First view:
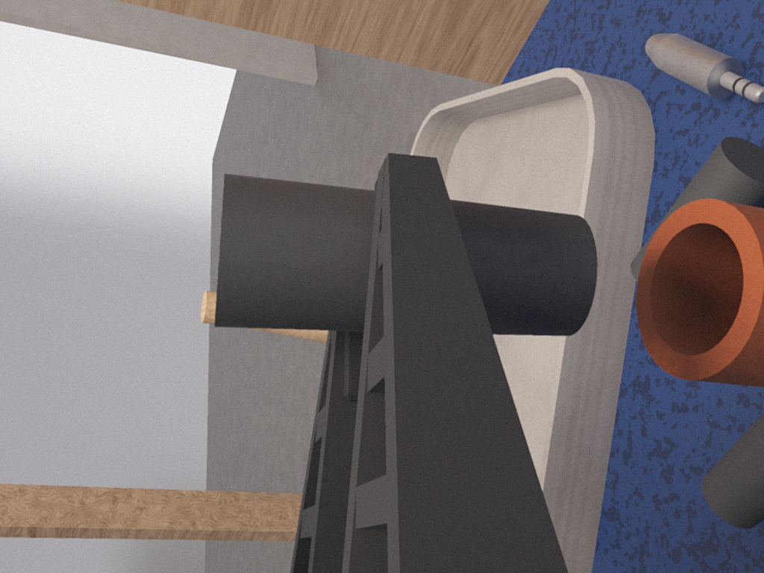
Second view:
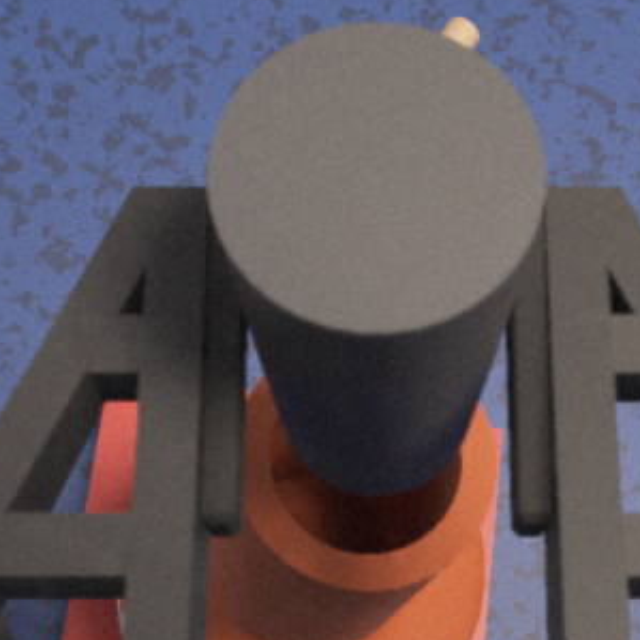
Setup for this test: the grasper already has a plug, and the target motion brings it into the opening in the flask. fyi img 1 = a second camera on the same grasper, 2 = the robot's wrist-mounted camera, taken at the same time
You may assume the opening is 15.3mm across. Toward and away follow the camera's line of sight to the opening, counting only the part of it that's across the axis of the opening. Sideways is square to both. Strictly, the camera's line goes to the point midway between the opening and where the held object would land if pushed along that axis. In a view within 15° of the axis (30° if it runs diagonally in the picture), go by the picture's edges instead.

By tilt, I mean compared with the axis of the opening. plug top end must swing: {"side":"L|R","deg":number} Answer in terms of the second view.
{"side":"R","deg":7}
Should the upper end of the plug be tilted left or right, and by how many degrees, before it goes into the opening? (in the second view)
Right, 7 degrees
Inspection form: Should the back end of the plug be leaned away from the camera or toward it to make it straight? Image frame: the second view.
The back end should be leaned 5° away from the camera.
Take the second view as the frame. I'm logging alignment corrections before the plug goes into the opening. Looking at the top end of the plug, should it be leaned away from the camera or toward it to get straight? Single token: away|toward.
away
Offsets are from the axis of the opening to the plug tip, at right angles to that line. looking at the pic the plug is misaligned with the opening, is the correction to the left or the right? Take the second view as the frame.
to the right
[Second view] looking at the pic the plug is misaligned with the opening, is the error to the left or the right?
to the left
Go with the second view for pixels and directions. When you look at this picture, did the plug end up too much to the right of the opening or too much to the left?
left
